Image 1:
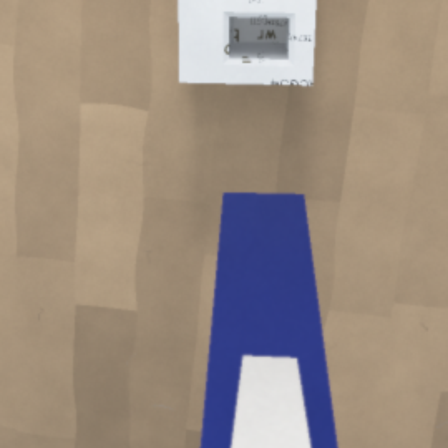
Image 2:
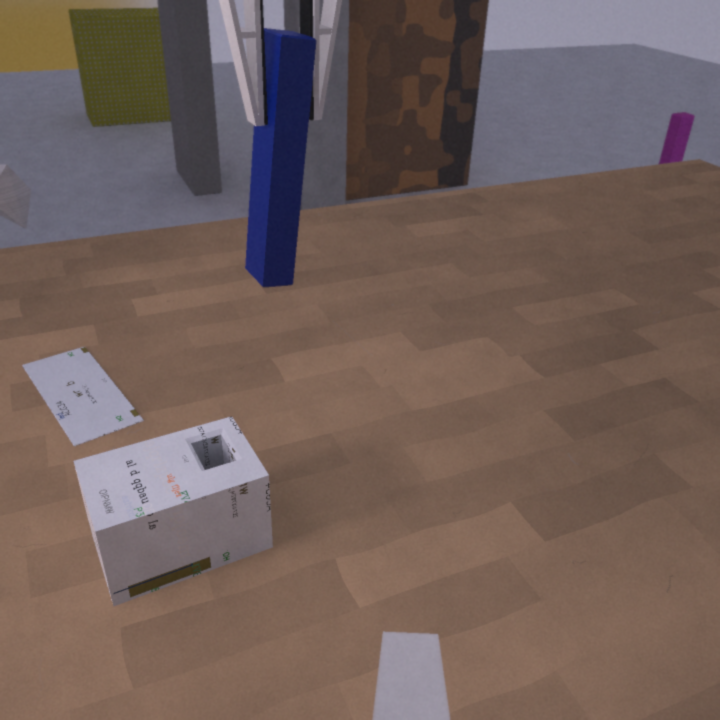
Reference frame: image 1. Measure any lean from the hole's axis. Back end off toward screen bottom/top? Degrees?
Toward screen bottom, 7°

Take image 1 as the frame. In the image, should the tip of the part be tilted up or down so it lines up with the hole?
down

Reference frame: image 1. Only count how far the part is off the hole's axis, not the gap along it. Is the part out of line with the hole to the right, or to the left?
right

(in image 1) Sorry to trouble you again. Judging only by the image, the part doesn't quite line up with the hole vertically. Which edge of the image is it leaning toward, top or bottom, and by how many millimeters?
Bottom, 28 mm
